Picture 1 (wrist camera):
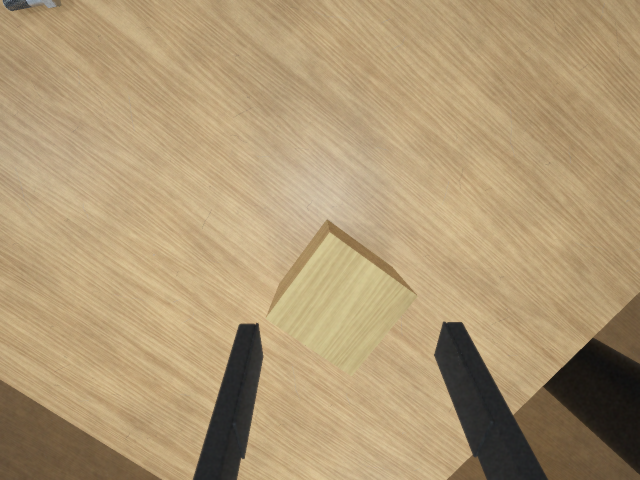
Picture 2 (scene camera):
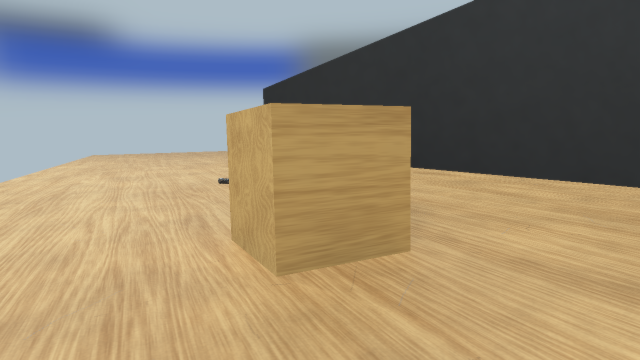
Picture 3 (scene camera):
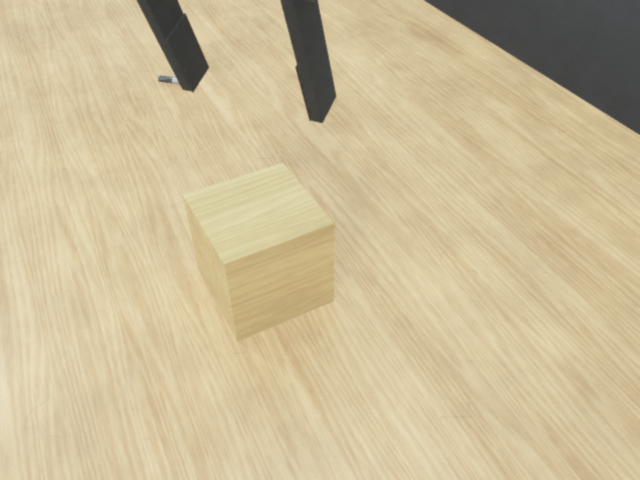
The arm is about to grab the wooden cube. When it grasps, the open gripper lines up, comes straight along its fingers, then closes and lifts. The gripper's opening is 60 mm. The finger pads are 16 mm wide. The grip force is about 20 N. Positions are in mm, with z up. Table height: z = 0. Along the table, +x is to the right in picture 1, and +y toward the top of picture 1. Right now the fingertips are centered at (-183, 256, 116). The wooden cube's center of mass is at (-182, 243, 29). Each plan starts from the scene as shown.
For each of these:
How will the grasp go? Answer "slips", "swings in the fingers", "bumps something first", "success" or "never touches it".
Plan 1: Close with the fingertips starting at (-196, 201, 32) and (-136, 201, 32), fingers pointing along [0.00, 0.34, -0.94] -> slips
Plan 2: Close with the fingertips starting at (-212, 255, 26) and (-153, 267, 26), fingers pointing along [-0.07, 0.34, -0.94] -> bumps something first
